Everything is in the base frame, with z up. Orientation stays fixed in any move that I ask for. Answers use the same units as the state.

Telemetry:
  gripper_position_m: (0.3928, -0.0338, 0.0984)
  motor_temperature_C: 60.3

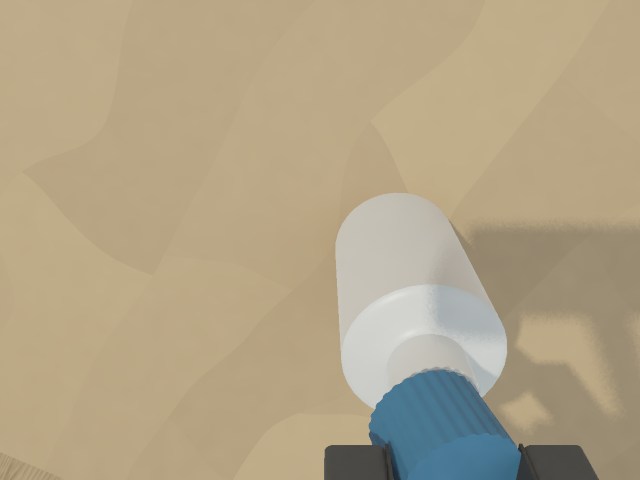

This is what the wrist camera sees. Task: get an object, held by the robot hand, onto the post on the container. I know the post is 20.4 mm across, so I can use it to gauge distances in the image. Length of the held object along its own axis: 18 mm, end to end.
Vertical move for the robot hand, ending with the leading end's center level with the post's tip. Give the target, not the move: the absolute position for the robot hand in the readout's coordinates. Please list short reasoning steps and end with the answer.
Now at (0.3928, -0.0338, 0.0984)
Move by (0.0000, 0.0000, -0.0043)
x: 0.3928 + 0.0000 = 0.3928
y: -0.0338 + 0.0000 = -0.0338
z: 0.0984 - 0.0043 = 0.0941
Final answer: (0.3928, -0.0338, 0.0941)
